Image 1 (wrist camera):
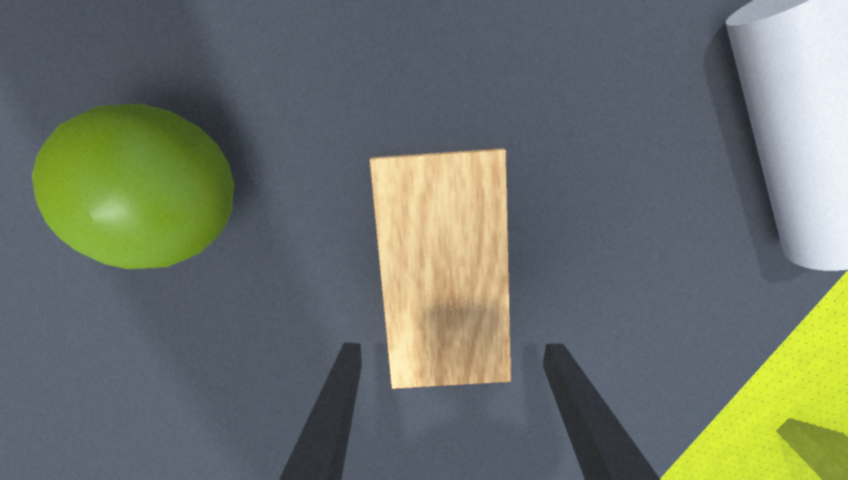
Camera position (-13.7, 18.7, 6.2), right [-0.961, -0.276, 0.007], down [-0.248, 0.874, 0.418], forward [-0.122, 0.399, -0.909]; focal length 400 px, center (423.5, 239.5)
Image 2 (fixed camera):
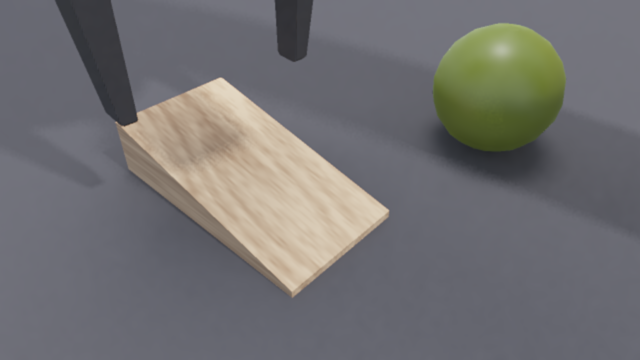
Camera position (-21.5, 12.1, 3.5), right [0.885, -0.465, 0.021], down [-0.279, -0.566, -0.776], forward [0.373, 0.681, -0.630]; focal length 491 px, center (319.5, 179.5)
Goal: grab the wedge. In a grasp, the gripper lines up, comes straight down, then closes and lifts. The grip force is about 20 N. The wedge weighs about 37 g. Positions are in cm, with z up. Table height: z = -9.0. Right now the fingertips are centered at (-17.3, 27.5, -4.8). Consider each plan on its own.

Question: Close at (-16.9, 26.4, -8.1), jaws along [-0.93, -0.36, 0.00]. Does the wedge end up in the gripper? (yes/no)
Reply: yes

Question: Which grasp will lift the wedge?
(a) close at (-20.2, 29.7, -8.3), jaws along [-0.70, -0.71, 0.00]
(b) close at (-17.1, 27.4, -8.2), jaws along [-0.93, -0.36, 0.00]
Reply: (b)

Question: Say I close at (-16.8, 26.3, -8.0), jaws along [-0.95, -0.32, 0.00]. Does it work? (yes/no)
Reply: yes

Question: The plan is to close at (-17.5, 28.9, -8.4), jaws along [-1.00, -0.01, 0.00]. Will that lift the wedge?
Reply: Yes

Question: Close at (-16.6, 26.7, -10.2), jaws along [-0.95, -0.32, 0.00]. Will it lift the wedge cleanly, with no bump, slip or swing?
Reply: No

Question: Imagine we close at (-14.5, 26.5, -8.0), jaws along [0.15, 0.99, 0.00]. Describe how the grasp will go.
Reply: It slips out of the fingers as they lift.

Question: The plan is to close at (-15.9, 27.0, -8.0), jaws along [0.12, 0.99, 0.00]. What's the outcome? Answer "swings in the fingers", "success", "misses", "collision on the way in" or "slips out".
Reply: collision on the way in

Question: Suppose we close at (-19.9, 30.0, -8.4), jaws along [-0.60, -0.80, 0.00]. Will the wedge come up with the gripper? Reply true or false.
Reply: false

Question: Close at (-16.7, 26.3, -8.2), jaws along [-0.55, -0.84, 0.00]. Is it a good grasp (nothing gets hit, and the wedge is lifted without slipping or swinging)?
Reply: No

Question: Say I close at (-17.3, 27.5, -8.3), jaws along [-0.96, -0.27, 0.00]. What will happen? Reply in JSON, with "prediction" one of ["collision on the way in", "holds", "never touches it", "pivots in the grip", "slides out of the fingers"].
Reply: {"prediction": "holds"}

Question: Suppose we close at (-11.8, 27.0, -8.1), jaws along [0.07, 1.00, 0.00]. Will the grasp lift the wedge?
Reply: No

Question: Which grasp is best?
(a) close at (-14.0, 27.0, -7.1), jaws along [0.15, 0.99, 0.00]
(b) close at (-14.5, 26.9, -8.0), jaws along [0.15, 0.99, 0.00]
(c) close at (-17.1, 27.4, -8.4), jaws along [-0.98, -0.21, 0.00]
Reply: (c)
